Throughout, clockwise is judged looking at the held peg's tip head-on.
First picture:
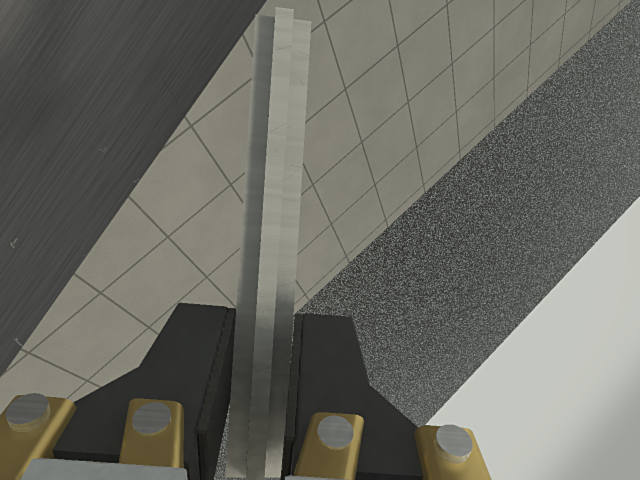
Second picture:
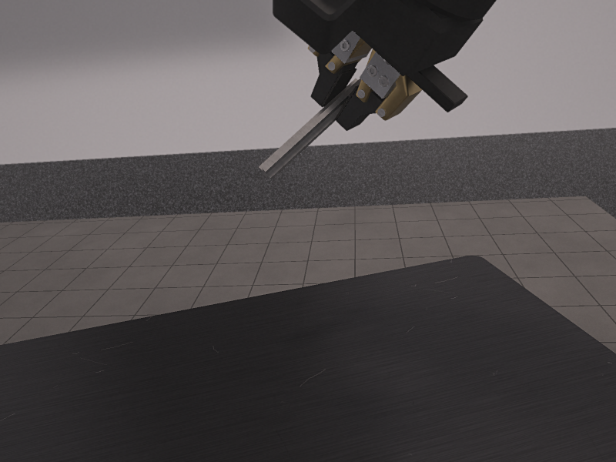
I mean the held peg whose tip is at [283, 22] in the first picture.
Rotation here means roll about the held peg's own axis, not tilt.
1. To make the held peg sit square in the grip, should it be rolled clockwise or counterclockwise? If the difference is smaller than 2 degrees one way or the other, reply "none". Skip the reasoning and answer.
clockwise
